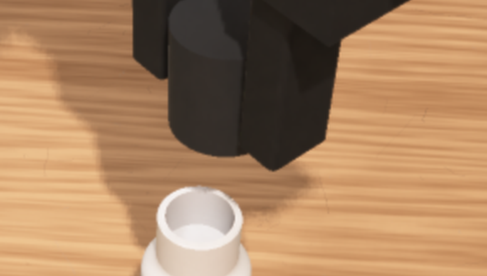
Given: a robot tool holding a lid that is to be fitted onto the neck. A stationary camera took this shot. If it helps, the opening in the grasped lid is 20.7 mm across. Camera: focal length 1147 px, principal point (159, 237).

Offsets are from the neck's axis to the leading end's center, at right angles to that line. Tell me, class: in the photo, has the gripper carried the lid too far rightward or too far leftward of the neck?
It has carried it too far rightward.

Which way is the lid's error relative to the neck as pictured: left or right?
Right

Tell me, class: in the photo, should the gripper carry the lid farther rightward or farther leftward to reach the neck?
It should carry it farther leftward.

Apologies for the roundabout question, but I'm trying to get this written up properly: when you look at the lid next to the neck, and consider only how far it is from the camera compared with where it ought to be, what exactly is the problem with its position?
It's too far from the camera

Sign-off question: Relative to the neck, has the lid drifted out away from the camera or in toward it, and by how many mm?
Out away from the camera, 4 mm
